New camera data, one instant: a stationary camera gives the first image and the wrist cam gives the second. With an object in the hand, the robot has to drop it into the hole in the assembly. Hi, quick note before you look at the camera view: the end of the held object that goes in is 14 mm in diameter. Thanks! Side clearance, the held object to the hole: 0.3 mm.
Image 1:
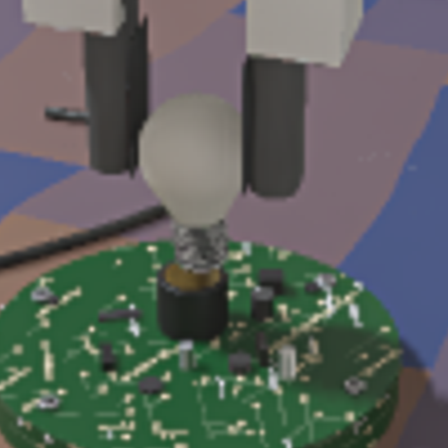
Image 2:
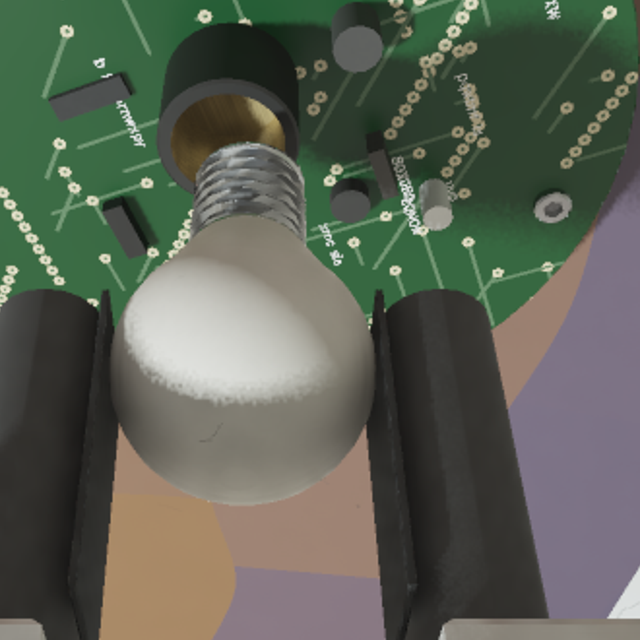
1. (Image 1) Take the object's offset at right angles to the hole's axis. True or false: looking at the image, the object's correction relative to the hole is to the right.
False

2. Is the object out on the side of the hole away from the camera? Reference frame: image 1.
No

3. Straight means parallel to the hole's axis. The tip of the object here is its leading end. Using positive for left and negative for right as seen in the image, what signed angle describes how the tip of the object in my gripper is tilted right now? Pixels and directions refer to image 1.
-2°

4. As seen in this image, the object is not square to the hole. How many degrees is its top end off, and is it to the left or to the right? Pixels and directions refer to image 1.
2 degrees, to the left

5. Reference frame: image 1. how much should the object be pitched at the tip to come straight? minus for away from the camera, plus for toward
+5°
